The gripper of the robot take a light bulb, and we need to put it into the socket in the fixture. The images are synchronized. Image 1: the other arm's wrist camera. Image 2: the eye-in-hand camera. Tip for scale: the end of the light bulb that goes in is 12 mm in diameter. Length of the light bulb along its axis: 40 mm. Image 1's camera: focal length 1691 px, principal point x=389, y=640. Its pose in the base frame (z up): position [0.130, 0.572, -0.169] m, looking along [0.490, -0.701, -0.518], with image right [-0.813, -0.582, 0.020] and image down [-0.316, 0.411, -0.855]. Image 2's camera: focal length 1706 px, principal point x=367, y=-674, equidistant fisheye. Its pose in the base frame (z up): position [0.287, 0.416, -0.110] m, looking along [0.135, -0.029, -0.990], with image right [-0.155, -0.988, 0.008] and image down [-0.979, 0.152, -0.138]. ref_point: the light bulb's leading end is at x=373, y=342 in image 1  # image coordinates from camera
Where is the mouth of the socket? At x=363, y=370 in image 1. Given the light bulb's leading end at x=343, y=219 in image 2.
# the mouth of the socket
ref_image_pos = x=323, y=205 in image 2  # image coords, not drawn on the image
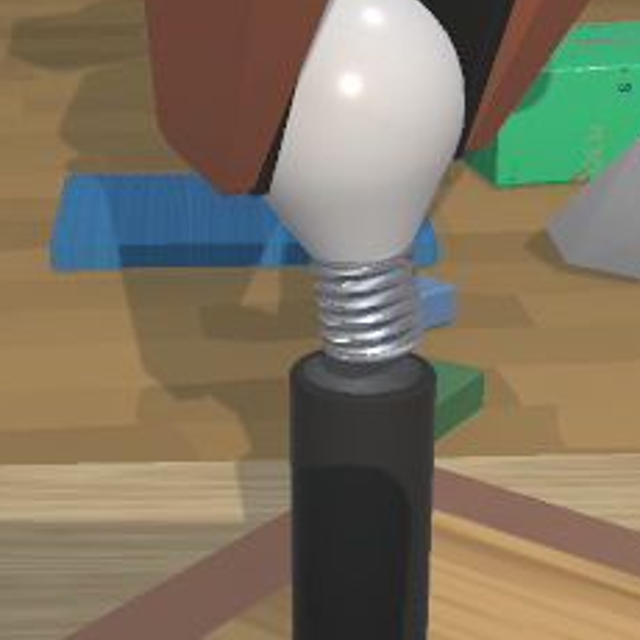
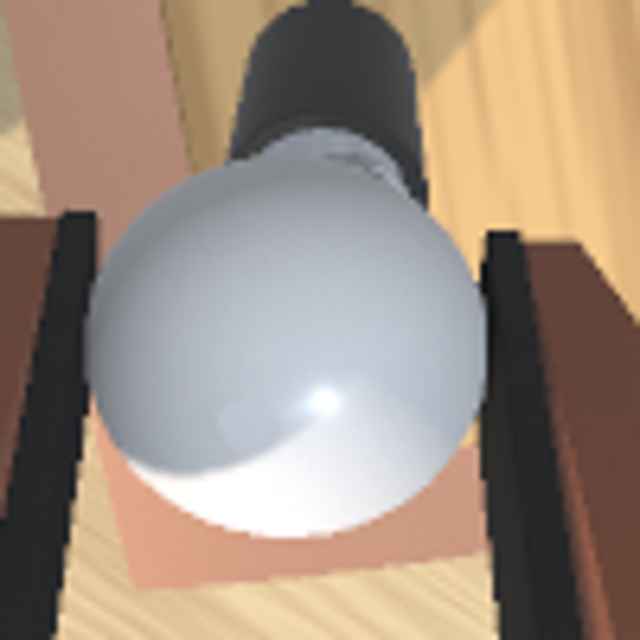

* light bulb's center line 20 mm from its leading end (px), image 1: x=351, y=169
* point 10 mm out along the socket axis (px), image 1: x=364, y=285
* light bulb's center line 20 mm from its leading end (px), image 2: x=303, y=308
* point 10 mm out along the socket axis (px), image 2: x=321, y=253
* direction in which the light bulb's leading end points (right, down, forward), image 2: [0.12, 0.20, 0.97]
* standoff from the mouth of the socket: 3 mm
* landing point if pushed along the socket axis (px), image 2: x=343, y=205
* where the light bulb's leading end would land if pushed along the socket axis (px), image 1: x=373, y=366
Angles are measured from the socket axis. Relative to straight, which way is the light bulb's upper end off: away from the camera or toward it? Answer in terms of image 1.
Its upper end is off toward the camera.
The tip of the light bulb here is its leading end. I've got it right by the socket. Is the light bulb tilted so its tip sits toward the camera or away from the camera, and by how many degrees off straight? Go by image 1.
Tip away from the camera, 3°
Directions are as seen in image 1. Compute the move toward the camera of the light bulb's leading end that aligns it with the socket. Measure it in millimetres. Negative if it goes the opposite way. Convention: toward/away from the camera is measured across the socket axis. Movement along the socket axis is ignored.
1
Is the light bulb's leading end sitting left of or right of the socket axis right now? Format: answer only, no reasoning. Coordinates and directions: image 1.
right
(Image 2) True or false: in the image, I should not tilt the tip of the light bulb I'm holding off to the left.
False
